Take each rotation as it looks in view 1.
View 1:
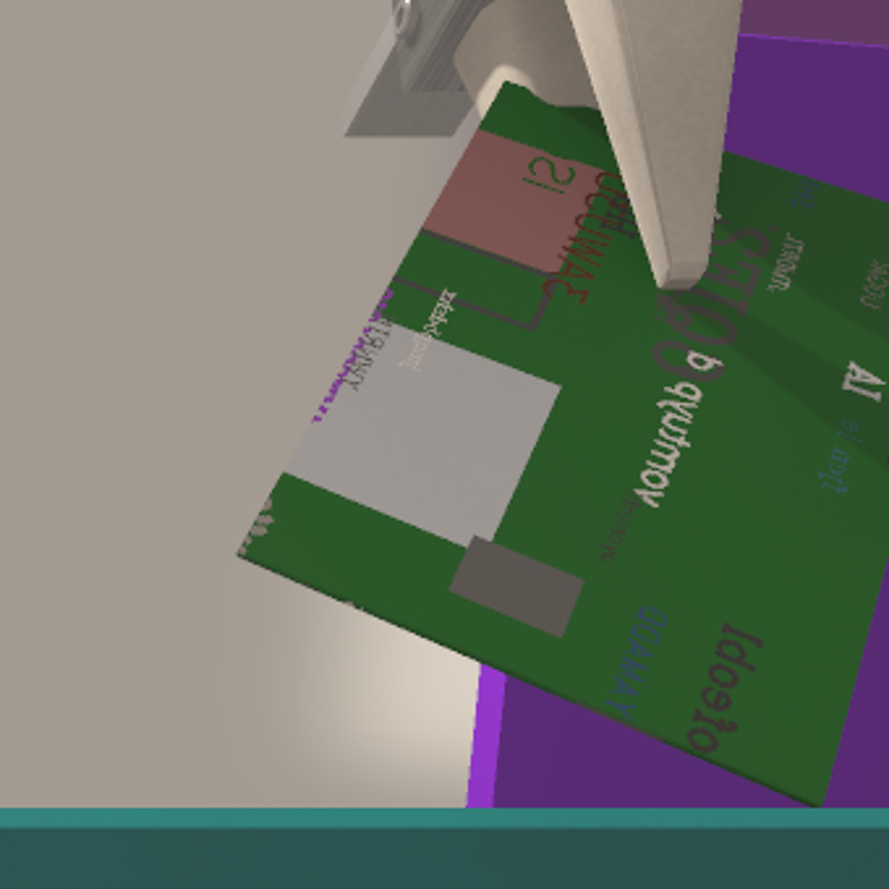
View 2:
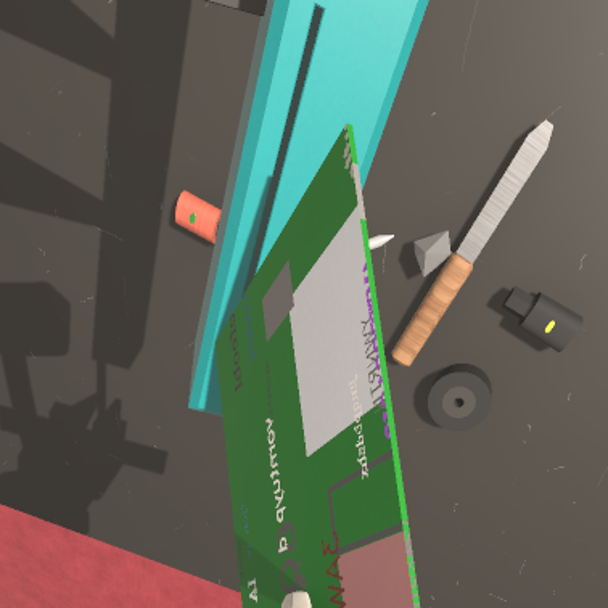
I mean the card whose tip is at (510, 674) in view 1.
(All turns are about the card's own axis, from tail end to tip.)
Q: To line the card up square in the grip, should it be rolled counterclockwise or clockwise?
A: Clockwise
